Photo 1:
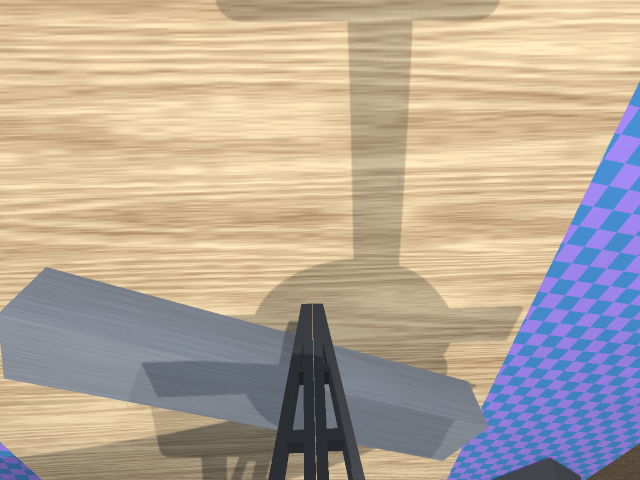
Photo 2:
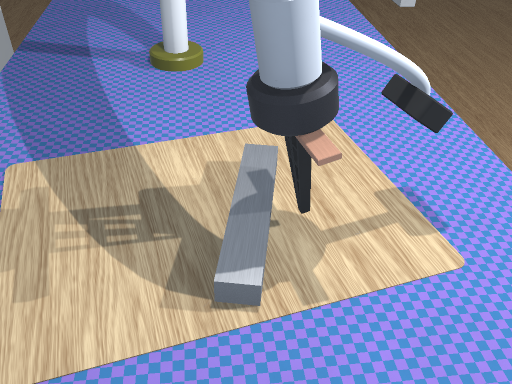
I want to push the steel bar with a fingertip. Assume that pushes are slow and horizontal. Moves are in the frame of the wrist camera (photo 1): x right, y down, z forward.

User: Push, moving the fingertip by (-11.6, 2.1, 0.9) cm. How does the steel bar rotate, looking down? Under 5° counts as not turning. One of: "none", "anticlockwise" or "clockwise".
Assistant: anticlockwise

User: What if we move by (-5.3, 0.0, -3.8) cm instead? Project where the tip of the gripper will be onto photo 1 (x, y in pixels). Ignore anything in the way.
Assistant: (118, 339)
